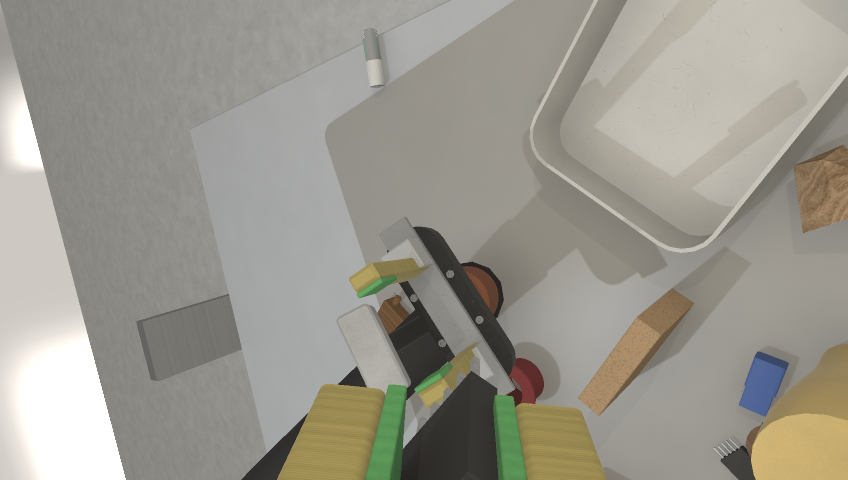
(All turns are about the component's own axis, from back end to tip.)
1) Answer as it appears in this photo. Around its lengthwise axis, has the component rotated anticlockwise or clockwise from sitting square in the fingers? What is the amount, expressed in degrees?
Clockwise, 31°
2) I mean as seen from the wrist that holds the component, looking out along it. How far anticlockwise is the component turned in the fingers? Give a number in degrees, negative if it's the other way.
-31
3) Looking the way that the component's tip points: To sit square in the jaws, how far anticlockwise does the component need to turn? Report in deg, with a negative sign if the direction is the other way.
31
